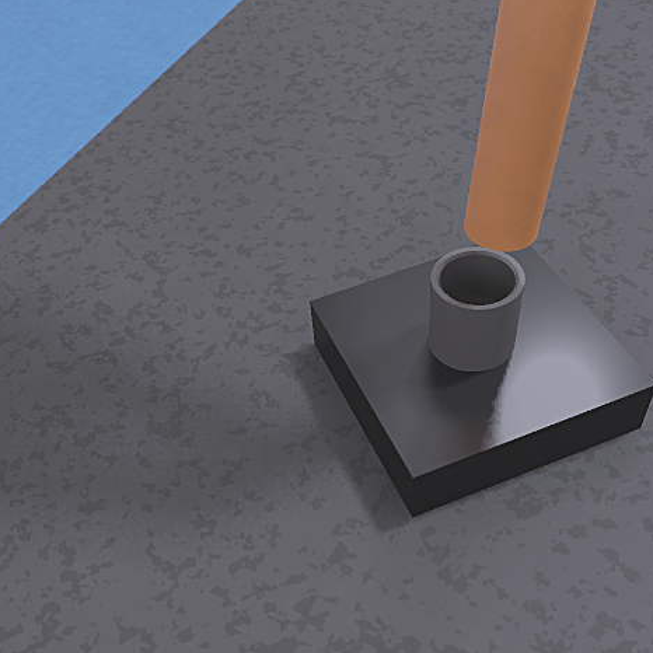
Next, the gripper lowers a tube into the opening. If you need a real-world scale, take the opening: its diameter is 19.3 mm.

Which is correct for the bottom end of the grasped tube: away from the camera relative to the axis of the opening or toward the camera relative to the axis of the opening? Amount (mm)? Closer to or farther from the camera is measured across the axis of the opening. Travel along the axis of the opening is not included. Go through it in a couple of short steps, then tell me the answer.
Tip at (500, 228), opening at (477, 277)
Gap along the axis ≈ 12.0 mm
Pushed straight in, it lands at (496, 265)
Its miss has a component of 12.8 px away from the camera
Scale that way ≈ 2.62 px/mm
Offset = 12.8 / 2.62 = 4.9 mm
Answer: away, 4.9 mm
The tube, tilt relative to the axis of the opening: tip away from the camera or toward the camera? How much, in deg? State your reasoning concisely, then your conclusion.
If it were straight, the tube would be seen about 51° from end-on
It's seen about 54° from end-on
Its top leans 54 - 51 = 3° away from the camera, so its tip points toward the camera
Answer: toward, 3°
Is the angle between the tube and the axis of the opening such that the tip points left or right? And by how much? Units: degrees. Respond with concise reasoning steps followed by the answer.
Tip at (500, 228)
30 mm back along its center line: (523, 116)
If it were straight, that would be at (513, 118)
The difference has a component of 9.7 px right
At about 4.7 px/mm, that's 9.7 / 4.7 = 2.1 mm
Its top leans asin(2.1 / 30) = 4° that way, so its tip points left
Answer: left, 4°
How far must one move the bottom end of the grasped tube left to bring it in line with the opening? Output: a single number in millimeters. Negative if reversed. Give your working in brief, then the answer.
Tip at (500, 228), opening at (477, 277)
Gap along the axis ≈ 12.0 mm
Pushed straight in, it lands at (496, 265)
Its miss has a component of 17.2 px right
Scale that way ≈ 3.97 px/mm
Offset = 17.2 / 3.97 = 4.3 mm
Answer: 4.3
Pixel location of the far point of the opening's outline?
(480, 252)
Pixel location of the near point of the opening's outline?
(474, 303)
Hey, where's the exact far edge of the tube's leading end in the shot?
(502, 207)
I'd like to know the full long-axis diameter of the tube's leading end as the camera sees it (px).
74 px
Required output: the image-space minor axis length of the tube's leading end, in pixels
44 px
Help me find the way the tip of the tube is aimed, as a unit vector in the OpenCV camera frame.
[0.02, 0.65, 0.76]
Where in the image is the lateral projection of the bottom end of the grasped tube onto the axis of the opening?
(481, 240)
